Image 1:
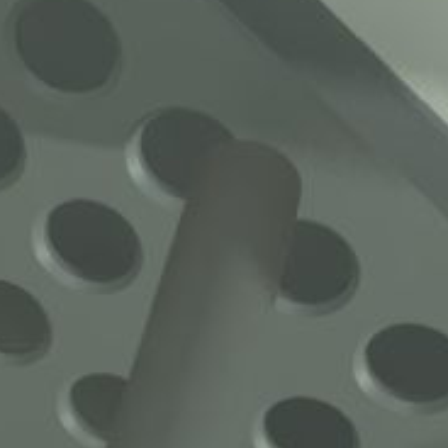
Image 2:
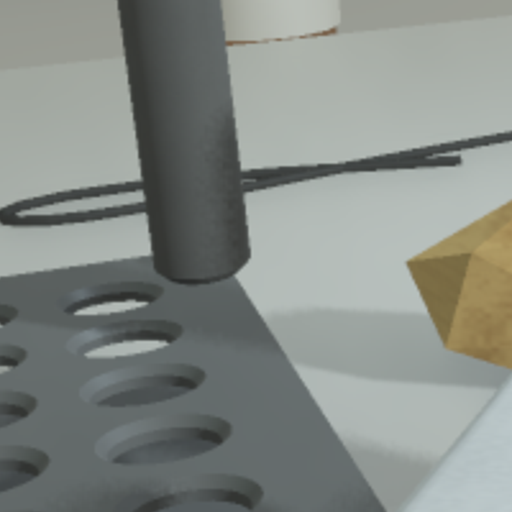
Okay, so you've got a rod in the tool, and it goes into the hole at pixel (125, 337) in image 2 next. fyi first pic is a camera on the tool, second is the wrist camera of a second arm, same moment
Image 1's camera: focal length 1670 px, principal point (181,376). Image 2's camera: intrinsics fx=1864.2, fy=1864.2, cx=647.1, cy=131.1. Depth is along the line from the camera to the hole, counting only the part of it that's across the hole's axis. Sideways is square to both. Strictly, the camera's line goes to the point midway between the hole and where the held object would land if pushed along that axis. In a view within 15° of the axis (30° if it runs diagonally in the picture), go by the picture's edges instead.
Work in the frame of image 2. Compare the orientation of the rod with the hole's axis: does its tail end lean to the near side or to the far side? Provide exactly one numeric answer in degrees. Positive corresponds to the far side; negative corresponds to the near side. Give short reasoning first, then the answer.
Tip at (203,269)
30 mm back along its center line: (172,24)
If it were straight, that would be at (176,18)
The difference has a component of 4.5 px to the near side
At about 1.27 px/mm, that's 4.5 / 1.27 = 3.5 mm
Its tail end leans asin(3.5 / 30) = 7° that way, so its tip points to the far side
Answer: -7
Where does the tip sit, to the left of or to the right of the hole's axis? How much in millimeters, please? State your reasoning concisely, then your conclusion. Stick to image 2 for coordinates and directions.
Tip at (203,269), hole at (125,337)
Gap along the axis ≈ 7.9 mm
Pushed straight in, it lands at (210,334)
Its miss has a component of 85.6 px right
Scale that way ≈ 8.72 px/mm
Offset = 85.6 / 8.72 = 9.8 mm
Answer: Right, 9.8 mm
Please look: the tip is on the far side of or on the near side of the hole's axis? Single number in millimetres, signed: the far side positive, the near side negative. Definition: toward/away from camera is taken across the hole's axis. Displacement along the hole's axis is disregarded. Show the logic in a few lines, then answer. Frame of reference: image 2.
Image 2: tip at (203,269), hole at (125,337)
Image 1: tip at (250,176), hole at (184,161)
Let g be the gap along the axis, d the offset away from image 2's camera, and s the offset to the right in image 2
s ≈ 9.8 mm
In image 2 it looks 6.6 mm out along the axis: 0.95 g + 0.3 d - 0.01 s = 6.6
In image 1 it looks 6.7 mm across the axis (right is positive): -0.92 d + 0.39 s = 6.7
Solving: g = 8.0 mm, d = -3.1 mm
Answer: -3.1
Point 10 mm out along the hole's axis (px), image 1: (159,210)
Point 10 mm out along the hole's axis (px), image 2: (115,256)
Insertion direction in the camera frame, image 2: [0.05, 0.97, 0.22]
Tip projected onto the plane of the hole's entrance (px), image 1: (267,137)
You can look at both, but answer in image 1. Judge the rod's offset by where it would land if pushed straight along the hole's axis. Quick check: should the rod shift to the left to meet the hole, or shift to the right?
It should shift to the left.
